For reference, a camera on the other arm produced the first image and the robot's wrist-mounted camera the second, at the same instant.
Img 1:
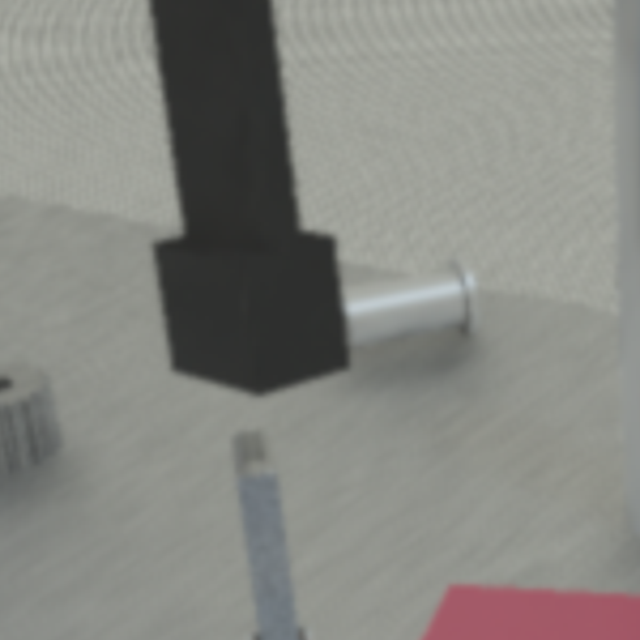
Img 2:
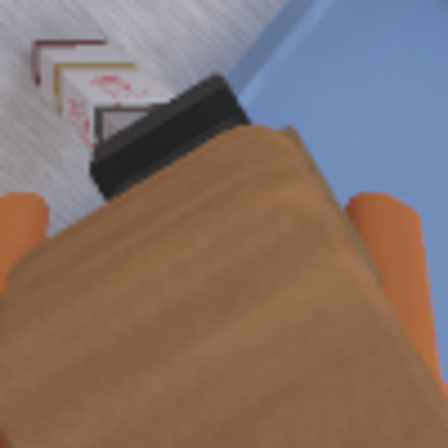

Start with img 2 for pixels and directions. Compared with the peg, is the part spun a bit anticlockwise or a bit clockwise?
anticlockwise
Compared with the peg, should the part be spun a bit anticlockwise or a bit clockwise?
clockwise
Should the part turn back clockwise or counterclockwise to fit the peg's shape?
clockwise
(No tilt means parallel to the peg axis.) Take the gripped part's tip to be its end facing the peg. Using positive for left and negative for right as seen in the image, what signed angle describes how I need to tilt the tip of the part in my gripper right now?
9°
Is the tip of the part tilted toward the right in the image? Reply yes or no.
yes
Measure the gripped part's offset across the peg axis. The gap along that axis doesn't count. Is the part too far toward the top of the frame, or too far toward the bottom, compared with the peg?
Too far toward the top
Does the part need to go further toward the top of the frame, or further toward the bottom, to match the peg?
Further toward the bottom
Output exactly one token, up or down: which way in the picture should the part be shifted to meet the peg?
down
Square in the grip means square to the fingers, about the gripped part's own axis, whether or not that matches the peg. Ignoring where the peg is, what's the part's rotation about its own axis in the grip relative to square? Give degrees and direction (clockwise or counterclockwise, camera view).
31° counterclockwise
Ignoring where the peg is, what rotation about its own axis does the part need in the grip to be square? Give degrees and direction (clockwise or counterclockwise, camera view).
31° clockwise
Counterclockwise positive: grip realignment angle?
-31°
